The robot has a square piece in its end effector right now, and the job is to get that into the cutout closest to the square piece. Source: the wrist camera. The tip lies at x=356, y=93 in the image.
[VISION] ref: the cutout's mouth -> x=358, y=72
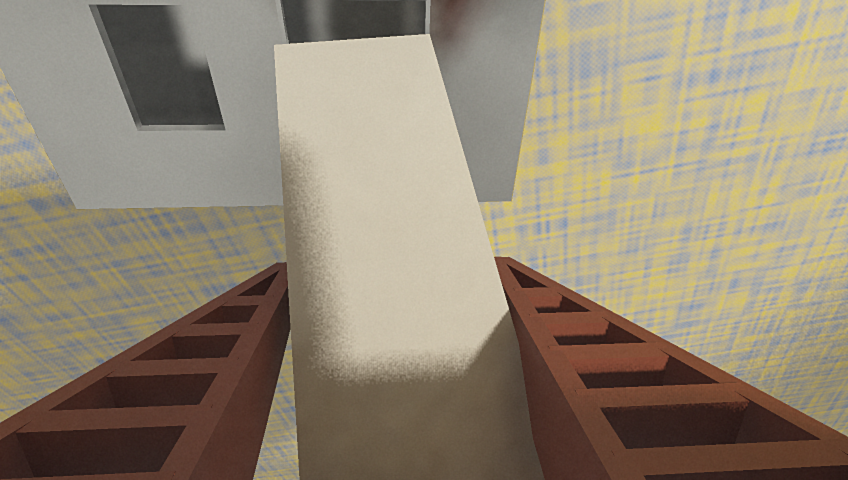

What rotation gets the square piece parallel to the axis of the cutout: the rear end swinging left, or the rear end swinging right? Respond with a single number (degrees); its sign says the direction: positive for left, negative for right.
11
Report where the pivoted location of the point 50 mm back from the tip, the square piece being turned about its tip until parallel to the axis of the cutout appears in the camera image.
x=345, y=216
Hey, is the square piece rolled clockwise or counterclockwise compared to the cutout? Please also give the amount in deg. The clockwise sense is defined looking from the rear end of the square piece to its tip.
0°
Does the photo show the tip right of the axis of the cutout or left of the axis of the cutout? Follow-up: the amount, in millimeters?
Right, 0.2 mm
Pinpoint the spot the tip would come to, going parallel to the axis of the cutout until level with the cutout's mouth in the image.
x=358, y=72
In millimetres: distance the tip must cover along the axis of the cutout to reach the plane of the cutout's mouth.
13.4 mm
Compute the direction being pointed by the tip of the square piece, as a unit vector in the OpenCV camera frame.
[-0.18, -0.85, 0.49]
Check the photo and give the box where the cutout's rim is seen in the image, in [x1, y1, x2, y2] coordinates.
[279, 1, 426, 132]
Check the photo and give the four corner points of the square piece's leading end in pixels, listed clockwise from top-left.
x=280, y=45, x=423, y=35, x=416, y=131, x=301, y=142
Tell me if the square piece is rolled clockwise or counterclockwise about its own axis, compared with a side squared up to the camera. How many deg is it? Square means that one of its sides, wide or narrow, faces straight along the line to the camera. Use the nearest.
Clockwise, 4°
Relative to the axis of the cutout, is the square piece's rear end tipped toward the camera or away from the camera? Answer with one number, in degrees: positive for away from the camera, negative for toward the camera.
18
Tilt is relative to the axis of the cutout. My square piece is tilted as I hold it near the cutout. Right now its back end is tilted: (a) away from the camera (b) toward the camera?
a
